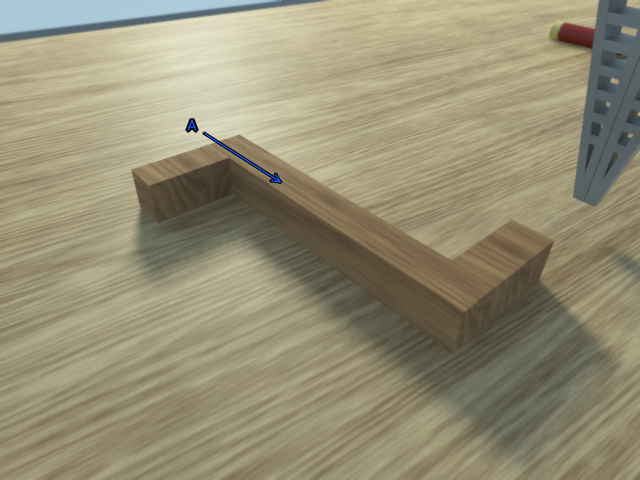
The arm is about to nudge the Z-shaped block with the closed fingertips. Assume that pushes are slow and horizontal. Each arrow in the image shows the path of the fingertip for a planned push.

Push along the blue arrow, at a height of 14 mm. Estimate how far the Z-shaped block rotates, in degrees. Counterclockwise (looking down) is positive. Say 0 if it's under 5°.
0

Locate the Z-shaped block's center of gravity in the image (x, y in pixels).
(323, 221)
